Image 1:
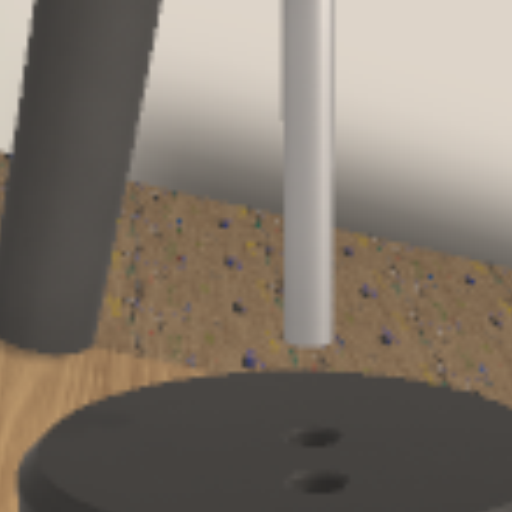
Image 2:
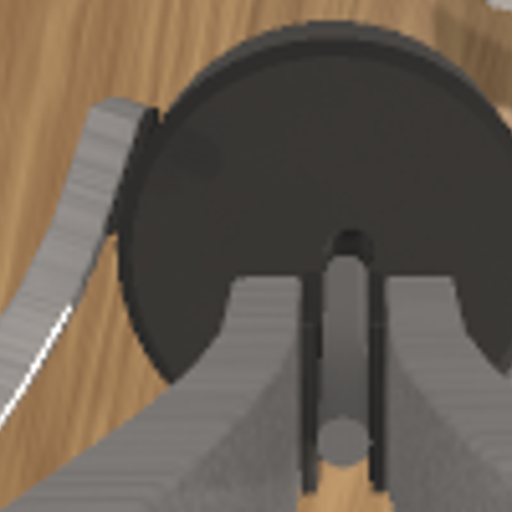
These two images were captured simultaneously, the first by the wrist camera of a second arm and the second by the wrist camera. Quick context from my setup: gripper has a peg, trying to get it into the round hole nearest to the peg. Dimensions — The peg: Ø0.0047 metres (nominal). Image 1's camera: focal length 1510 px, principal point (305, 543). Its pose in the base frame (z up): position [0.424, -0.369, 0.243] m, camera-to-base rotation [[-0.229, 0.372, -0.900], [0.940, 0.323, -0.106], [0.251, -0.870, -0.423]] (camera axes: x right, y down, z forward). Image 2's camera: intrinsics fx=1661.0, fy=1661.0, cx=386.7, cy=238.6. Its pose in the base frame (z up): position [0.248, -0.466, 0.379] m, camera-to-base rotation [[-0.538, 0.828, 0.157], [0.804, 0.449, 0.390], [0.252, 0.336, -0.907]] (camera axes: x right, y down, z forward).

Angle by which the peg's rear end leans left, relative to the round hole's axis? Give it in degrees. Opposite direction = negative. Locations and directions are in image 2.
1
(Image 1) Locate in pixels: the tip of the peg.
(308, 339)
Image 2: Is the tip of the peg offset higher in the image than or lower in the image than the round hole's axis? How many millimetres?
Lower, 0.5 mm
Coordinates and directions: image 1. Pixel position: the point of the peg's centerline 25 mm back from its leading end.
(308, 71)
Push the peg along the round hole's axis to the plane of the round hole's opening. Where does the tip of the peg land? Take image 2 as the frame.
(344, 255)
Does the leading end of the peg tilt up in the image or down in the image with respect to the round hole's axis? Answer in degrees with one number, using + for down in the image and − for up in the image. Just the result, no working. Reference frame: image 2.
-2
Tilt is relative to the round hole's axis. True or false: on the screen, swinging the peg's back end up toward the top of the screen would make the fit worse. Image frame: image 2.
False
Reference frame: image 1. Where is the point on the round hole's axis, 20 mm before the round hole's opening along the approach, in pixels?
(314, 235)
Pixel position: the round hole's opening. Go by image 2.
(350, 251)
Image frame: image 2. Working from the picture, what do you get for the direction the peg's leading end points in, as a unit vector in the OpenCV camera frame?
[-0.02, -0.25, 0.97]
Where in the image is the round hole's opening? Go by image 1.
(313, 436)
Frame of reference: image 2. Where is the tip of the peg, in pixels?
(345, 273)
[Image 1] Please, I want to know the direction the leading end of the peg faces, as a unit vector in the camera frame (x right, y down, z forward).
[0.00, 0.91, 0.42]
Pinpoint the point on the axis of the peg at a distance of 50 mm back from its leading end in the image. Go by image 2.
(343, 422)
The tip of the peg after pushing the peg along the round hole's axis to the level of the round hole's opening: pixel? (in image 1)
(308, 438)
